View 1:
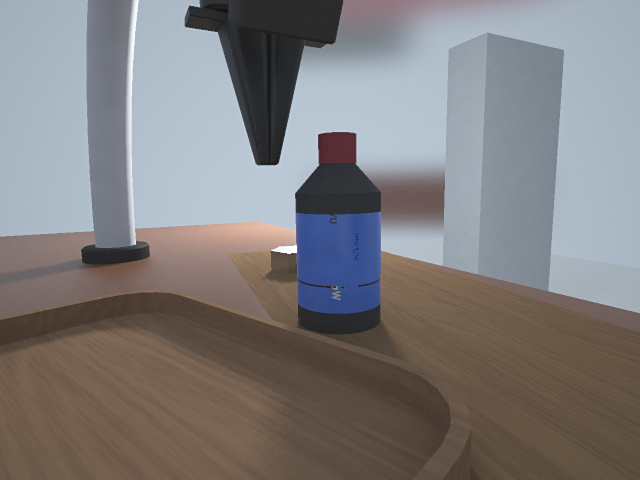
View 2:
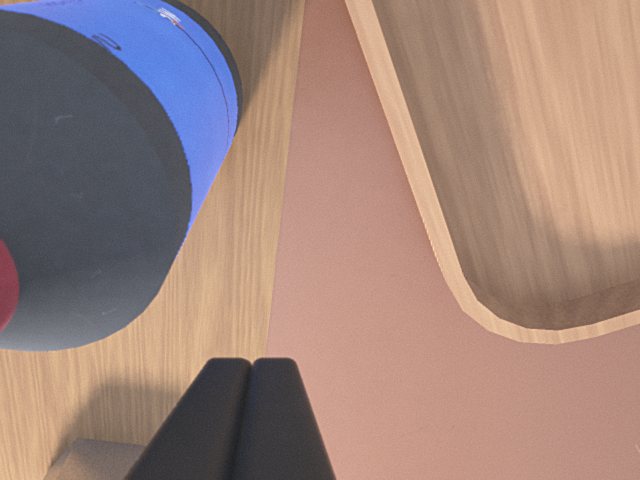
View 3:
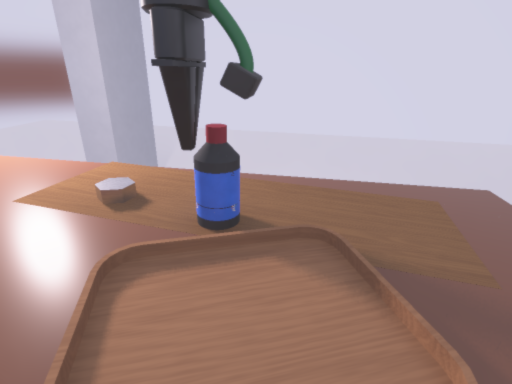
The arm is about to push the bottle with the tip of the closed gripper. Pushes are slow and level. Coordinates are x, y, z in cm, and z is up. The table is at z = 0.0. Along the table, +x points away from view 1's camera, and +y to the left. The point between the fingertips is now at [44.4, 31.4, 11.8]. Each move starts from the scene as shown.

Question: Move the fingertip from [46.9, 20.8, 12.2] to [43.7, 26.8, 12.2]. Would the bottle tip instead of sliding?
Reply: Yes

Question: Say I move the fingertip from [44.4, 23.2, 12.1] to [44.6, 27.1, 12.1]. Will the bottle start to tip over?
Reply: Yes.

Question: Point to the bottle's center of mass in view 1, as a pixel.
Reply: [338, 246]
